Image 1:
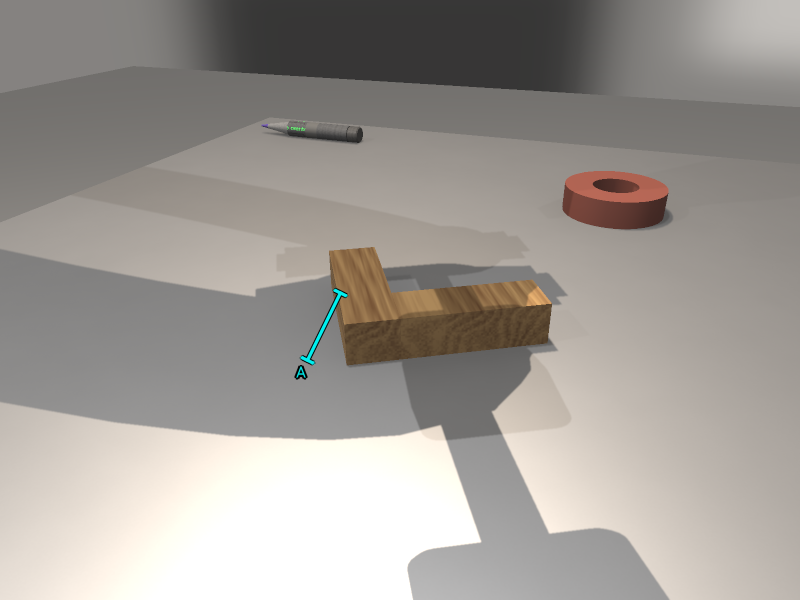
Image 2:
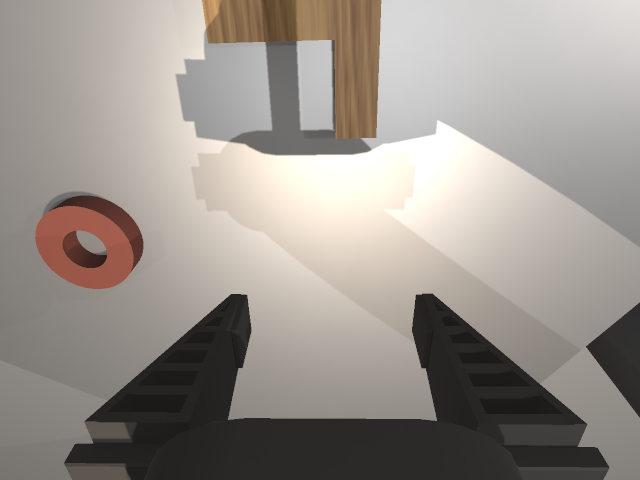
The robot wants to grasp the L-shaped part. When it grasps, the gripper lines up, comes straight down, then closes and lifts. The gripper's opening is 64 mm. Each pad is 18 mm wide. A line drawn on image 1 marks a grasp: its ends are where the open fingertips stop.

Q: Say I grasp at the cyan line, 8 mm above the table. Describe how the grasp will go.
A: A finger hits the L-shaped part on the way in.
